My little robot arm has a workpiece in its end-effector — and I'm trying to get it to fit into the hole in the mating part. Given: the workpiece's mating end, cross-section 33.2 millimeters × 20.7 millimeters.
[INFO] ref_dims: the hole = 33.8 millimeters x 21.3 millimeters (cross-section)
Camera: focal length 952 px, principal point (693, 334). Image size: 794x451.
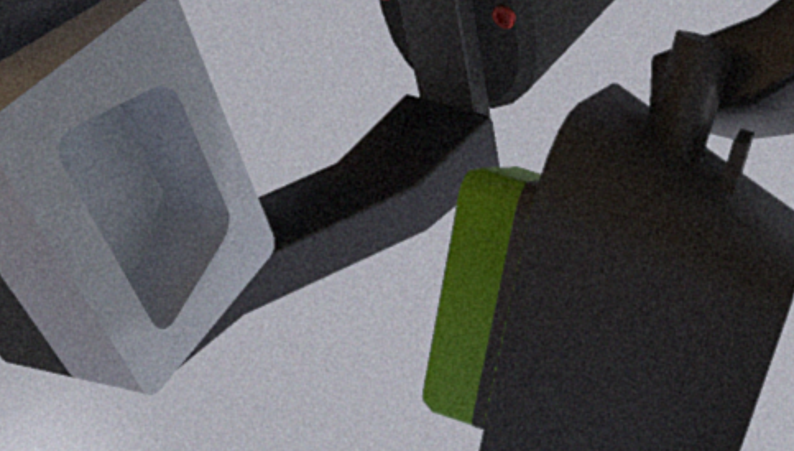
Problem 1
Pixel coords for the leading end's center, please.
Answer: (469, 272)

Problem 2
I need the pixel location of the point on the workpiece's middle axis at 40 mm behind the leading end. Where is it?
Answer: (762, 367)

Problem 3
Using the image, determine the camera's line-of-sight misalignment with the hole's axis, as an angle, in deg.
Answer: 51 degrees

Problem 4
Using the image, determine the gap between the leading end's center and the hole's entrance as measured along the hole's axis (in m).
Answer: 0.0472 m

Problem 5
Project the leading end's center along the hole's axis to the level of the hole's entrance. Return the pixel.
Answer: (148, 210)

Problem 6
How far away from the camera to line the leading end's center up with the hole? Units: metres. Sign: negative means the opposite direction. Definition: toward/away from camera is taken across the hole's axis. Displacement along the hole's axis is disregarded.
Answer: 0.0020

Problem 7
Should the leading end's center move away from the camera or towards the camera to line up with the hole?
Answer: Away

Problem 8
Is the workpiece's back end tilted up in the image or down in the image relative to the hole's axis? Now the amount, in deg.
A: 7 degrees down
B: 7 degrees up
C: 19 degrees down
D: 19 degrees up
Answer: A

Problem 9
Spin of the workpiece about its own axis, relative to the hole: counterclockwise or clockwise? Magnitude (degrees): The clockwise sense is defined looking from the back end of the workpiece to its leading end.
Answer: Clockwise, 24 degrees

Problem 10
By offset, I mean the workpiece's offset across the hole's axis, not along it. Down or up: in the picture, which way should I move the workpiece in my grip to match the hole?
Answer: up

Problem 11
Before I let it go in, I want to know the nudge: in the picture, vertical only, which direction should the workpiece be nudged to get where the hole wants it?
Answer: Up

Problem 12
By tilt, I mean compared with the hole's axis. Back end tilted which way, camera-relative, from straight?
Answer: Away from the camera.

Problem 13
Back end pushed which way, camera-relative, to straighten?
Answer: Toward the camera.

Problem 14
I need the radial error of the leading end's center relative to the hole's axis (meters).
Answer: 0.0025 m
